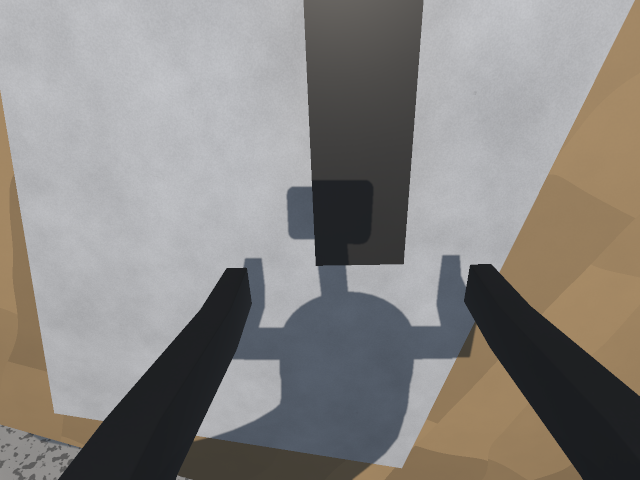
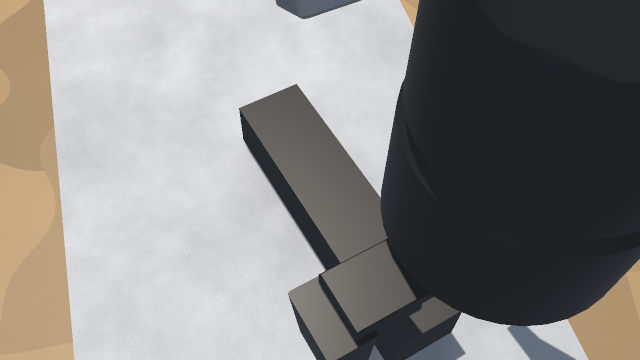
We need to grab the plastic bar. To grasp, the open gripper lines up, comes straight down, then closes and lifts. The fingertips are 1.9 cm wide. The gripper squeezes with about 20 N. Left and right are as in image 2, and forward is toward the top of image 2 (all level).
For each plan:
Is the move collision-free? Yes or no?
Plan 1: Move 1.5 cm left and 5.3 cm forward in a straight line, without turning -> Yes
